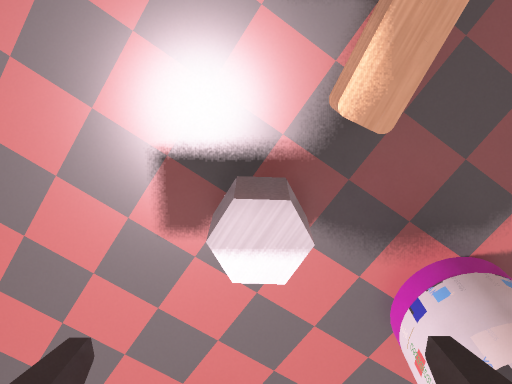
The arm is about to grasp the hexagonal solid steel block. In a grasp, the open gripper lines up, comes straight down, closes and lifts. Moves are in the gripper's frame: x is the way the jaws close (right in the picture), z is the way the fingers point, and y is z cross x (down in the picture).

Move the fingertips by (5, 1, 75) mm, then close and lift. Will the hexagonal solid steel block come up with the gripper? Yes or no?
Yes

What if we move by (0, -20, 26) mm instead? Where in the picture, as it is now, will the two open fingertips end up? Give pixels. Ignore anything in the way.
(114, 239) and (403, 237)

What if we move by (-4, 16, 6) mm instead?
(96, 371) and (398, 370)

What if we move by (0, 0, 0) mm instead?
(92, 346) and (426, 345)

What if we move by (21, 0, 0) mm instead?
(169, 347) and (503, 346)

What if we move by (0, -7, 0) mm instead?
(90, 326) and (431, 325)

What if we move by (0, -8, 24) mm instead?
(117, 276) and (400, 275)
